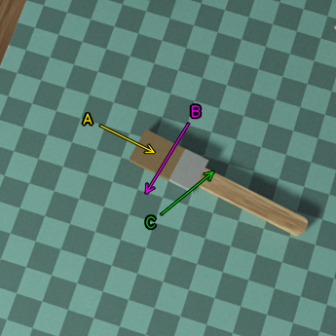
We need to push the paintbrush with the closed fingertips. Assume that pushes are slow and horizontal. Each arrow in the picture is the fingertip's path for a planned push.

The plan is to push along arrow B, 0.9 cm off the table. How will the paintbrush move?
It slides, and turns counterclockwise by about 35° (seen from above).
